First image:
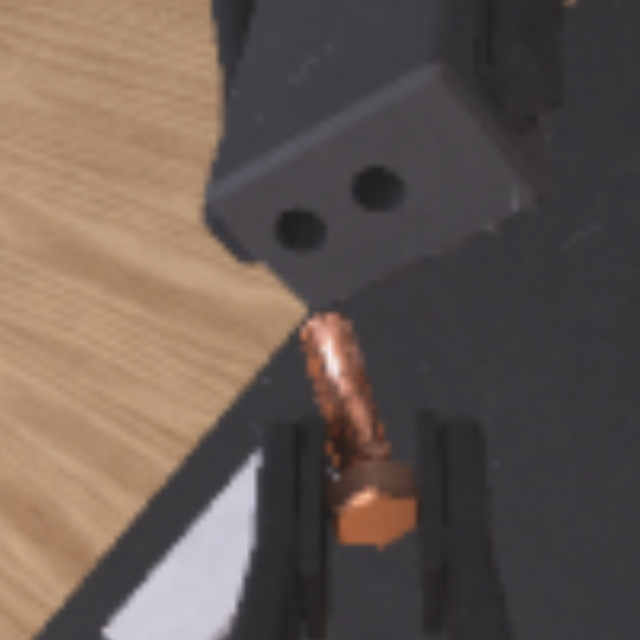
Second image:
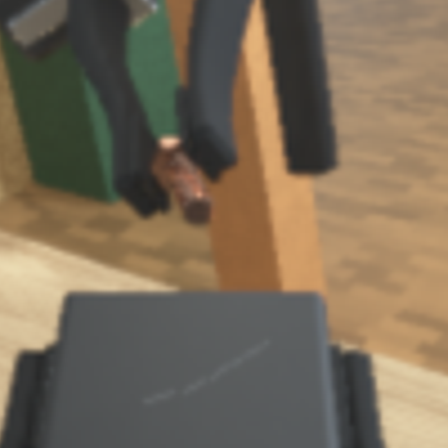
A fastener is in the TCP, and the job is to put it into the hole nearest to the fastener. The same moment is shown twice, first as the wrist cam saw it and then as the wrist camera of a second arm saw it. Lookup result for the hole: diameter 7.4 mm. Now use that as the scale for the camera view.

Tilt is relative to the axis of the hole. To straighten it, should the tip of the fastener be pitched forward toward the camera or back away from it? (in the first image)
The tip should be pitched back away from the camera.
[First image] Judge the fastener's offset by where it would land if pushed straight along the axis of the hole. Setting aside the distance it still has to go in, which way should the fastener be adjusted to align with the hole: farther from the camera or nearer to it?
Farther
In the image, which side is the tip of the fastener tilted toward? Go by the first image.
Left
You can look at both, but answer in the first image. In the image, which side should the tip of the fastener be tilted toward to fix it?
Right
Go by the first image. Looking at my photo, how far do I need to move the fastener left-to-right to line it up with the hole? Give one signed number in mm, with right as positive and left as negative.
+3.8 mm
